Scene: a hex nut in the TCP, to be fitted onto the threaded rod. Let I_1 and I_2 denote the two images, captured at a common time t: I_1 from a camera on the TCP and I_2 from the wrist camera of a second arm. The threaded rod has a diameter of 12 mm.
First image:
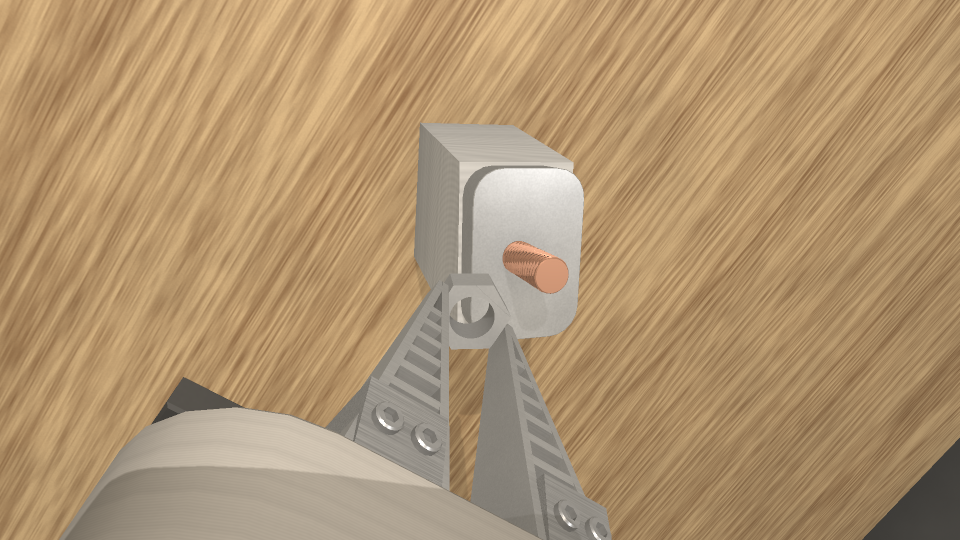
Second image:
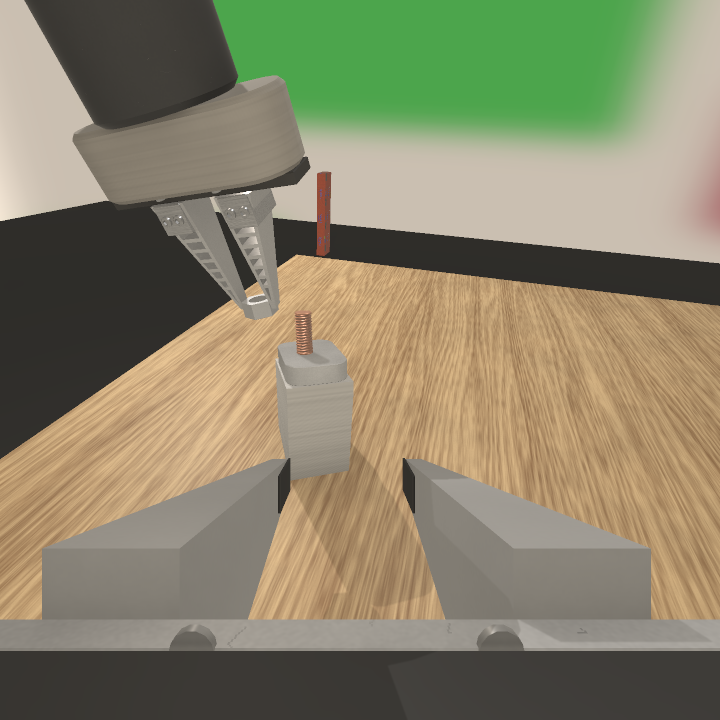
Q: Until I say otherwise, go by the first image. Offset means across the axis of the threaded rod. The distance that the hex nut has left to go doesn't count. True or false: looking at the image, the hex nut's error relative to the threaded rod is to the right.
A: False

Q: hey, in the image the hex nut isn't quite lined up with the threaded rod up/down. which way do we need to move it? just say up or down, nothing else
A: up

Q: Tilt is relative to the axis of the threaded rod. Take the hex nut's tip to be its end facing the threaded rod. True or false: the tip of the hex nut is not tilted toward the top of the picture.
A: False

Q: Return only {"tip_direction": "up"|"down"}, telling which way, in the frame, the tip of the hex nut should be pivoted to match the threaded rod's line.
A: {"tip_direction": "down"}

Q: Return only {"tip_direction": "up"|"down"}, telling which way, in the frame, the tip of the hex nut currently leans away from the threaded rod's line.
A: {"tip_direction": "up"}

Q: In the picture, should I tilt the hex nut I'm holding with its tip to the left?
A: Yes
